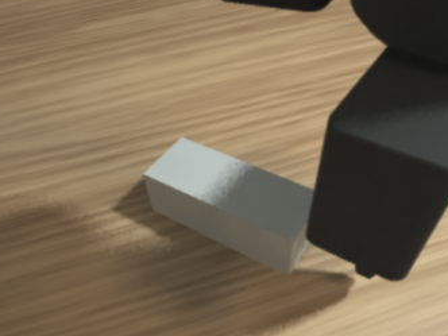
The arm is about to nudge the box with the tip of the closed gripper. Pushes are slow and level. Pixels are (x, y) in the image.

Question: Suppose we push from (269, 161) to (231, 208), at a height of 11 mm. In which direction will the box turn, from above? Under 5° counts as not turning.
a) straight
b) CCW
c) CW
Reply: a
